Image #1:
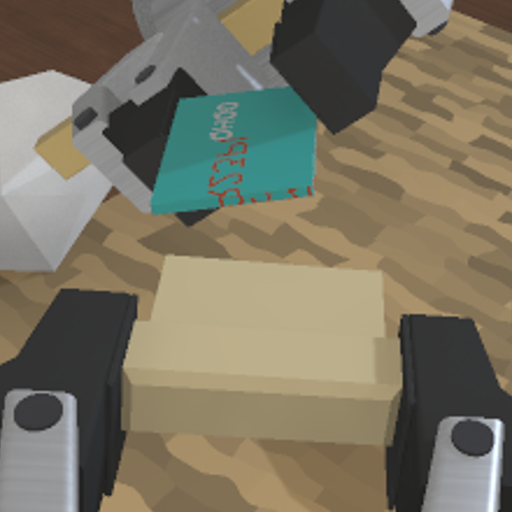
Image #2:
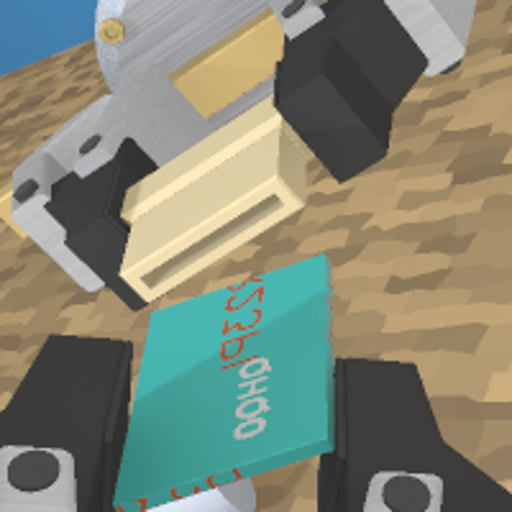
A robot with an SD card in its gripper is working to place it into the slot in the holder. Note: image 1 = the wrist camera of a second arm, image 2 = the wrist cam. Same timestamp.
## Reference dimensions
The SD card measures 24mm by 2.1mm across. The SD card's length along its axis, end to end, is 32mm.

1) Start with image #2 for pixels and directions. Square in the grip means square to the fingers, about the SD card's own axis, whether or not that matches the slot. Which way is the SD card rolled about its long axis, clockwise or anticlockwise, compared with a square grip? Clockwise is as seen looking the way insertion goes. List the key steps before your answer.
Across its leading end, its midline runs from (155, 317) to (328, 258)
Square in the fingers, that would run from (146, 280) to (334, 296)
So it's rolled about 29° anticlockwise
=> anticlockwise
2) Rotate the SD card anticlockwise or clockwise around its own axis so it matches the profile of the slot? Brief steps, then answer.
Across its leading end, its midline runs from (155, 317) to (328, 258)
Matched to the slot, that would run from (167, 333) to (317, 241)
So it's rolled about 14° clockwise
=> anticlockwise
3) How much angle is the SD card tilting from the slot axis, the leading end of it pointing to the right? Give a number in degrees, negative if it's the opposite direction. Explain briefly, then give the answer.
Leading end at (241, 288)
30 mm back along its center line: (224, 464)
If it were straight, that would be at (224, 464)
The difference has a component of 0.0 px to the left
At about 9.63 px/mm, that's 0.0 / 9.63 = 0.0 mm
Its back end leans asin(0.0 / 30) = 0° that way
=> 0
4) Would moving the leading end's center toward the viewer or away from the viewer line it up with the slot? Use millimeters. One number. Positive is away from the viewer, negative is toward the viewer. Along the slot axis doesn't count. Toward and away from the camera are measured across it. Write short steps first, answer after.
Image #2: leading end at (241, 288), slot at (211, 242)
Image #1: leading end at (232, 200), slot at (273, 281)
Let g be the gap along the axis, d the offset away from image #2's camera, and s the offset to the right in image #2
s ≈ 4.7 mm
In image #2 it looks 5.3 mm out along the axis: 0.58 g + 0.82 d - 0.02 s = 5.3
In image #1 it looks 11.2 mm out along the axis: 0.63 g - 0.57 d - 0.53 s = 11.2
Solving: g = 16.9 mm, d = -5.4 mm
=> 5.4
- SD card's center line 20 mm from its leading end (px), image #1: (243, 130)
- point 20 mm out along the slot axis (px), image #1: (281, 196)
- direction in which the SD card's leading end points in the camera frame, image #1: [0.06, 0.46, -0.88]
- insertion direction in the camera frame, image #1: [0.06, 0.46, -0.88]
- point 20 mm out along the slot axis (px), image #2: (198, 333)
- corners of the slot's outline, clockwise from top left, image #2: (139, 278), (274, 192), (285, 205), (150, 289)
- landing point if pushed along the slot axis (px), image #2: (248, 214)
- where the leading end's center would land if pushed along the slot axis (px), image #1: (220, 273)
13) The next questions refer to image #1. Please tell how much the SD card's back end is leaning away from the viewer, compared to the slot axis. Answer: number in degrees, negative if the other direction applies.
0
